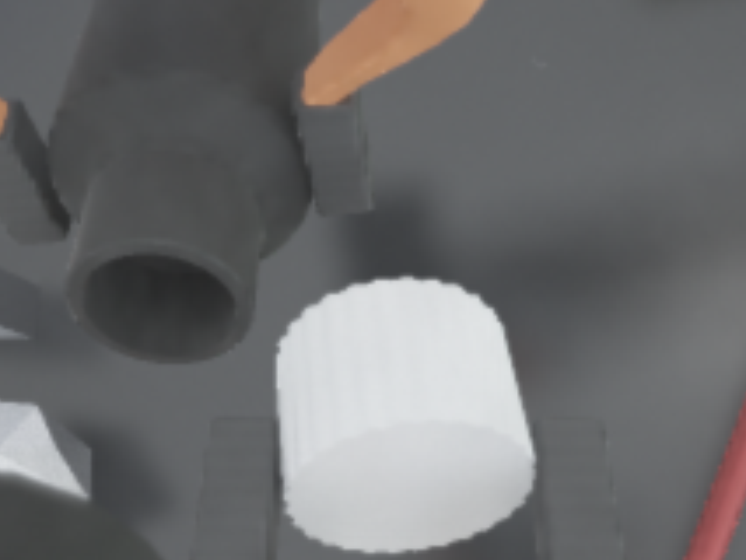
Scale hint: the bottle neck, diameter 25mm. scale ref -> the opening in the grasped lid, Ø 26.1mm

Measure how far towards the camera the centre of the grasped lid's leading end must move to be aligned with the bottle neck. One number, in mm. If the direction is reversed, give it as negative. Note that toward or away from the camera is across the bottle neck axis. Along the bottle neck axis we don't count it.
1.7
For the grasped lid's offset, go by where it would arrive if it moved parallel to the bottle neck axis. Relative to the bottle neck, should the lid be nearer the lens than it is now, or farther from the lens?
Nearer
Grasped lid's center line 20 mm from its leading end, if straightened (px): (393, 483)
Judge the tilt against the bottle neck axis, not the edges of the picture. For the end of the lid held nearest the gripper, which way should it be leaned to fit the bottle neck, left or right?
left
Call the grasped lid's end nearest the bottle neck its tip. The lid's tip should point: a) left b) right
b
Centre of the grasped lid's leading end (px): (390, 357)
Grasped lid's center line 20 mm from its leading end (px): (409, 482)
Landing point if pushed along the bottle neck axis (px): (390, 334)
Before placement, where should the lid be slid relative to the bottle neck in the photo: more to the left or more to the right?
It should be slid more to the left.
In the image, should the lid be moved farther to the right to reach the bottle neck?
No
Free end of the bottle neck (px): (160, 308)
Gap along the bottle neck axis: 4.1 mm
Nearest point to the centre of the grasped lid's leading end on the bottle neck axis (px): (156, 331)
